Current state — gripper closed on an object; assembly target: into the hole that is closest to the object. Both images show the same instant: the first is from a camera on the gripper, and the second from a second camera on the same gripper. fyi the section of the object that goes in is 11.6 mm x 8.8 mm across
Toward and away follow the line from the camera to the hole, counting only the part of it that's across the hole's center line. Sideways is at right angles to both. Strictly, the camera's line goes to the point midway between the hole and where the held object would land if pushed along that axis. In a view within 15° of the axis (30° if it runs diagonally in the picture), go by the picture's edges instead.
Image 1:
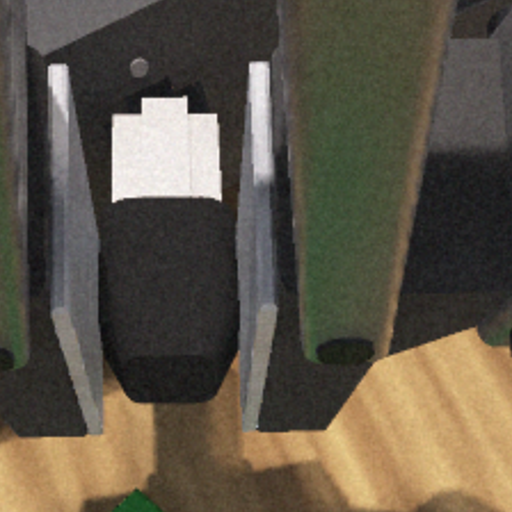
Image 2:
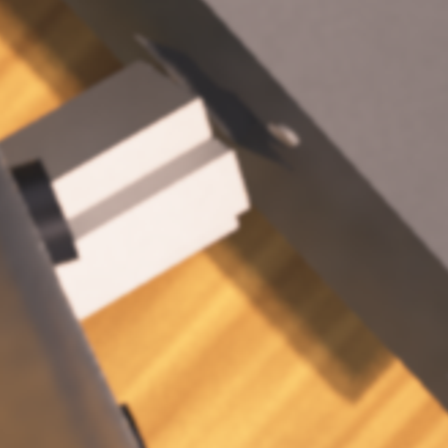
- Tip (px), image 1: (165, 136)
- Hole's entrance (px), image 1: (160, 127)
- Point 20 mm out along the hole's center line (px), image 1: (217, 243)
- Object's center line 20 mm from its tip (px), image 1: (168, 271)
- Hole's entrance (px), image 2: (212, 101)
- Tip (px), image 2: (190, 141)
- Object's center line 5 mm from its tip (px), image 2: (132, 174)
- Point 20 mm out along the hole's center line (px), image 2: (24, 298)
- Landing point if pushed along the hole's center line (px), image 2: (224, 105)
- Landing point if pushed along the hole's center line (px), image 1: (156, 117)
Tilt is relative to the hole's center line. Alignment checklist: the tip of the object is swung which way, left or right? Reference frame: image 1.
right
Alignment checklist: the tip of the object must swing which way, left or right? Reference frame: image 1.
left
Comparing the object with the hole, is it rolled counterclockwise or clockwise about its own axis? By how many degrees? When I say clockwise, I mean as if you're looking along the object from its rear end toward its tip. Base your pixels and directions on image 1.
Clockwise, 14.4°
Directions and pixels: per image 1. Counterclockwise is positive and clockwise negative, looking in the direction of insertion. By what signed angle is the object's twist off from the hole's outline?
-14.4°
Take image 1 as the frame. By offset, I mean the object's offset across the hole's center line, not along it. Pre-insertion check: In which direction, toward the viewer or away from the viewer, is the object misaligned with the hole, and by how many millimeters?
Toward the viewer, 1.6 mm
